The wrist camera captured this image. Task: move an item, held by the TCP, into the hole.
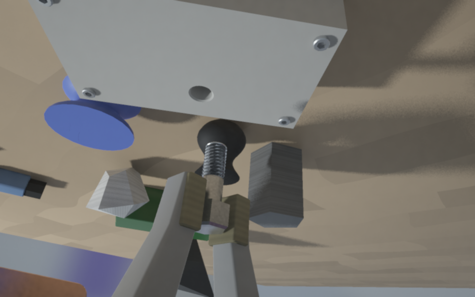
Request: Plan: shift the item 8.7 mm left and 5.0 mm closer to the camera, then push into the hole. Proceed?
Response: Yes. It's already straight, so go ahead.
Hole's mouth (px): (201, 94)
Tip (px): (216, 146)
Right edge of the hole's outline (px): (212, 96)
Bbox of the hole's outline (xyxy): [190, 86, 212, 101]
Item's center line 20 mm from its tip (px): (210, 198)
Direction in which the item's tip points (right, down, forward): [0.07, -0.86, 0.50]
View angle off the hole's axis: 52°
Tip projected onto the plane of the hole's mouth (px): (222, 105)
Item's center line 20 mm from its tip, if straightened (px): (209, 198)
